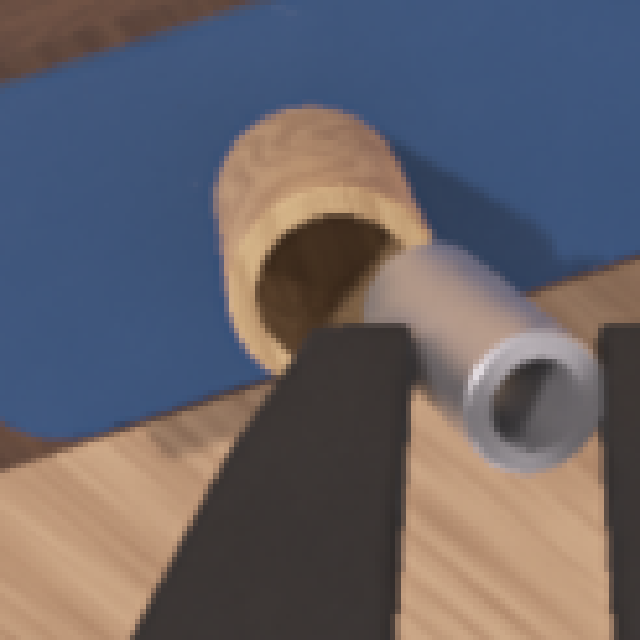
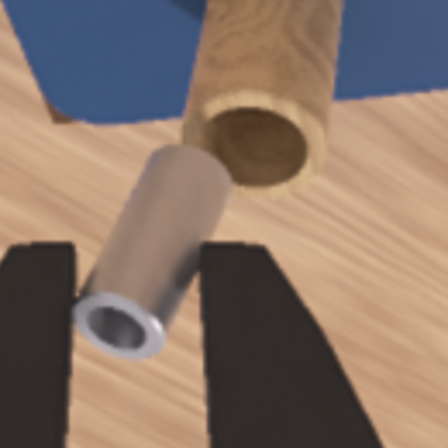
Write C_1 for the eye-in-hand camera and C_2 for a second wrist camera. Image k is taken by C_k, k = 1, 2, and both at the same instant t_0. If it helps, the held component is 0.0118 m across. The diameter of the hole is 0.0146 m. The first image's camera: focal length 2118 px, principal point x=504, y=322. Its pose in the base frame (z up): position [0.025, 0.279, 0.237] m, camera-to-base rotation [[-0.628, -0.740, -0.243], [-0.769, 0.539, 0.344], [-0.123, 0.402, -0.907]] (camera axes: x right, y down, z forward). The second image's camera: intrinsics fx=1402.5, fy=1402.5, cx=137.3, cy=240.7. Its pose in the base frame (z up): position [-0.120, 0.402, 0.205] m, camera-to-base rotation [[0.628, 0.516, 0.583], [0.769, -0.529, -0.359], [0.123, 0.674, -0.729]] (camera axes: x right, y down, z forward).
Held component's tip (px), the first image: x=428, y=307
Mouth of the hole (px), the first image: x=336, y=291
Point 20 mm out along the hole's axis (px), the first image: x=358, y=367
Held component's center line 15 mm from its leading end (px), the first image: x=487, y=360
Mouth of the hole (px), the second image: x=252, y=148
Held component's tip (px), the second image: x=189, y=178
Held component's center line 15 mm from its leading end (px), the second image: x=149, y=261
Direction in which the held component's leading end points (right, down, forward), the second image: [0.35, -0.70, 0.62]
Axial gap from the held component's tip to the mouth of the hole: 6.6 mm
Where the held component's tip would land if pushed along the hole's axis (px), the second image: x=196, y=143
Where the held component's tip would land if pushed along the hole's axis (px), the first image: x=419, y=284
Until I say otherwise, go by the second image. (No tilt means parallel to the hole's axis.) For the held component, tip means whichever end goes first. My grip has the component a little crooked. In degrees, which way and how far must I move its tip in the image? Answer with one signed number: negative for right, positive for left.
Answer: 11°
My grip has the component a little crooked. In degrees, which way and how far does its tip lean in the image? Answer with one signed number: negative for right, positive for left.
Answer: -11°
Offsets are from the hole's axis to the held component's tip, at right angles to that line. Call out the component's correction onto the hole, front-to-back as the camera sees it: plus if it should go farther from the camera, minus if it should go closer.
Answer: -0.9 mm
